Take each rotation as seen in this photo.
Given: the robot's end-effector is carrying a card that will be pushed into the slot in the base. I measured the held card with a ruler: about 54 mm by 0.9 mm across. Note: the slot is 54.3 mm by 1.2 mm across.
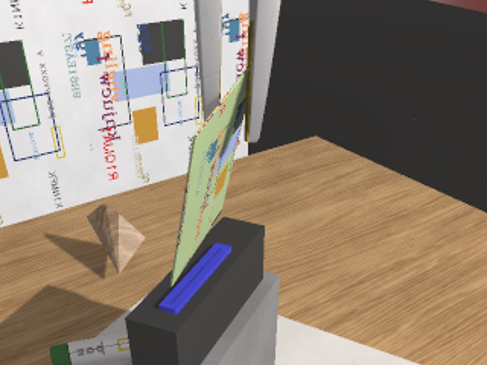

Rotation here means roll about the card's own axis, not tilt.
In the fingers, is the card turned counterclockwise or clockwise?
clockwise

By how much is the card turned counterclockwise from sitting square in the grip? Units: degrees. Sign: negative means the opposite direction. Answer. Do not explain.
-29
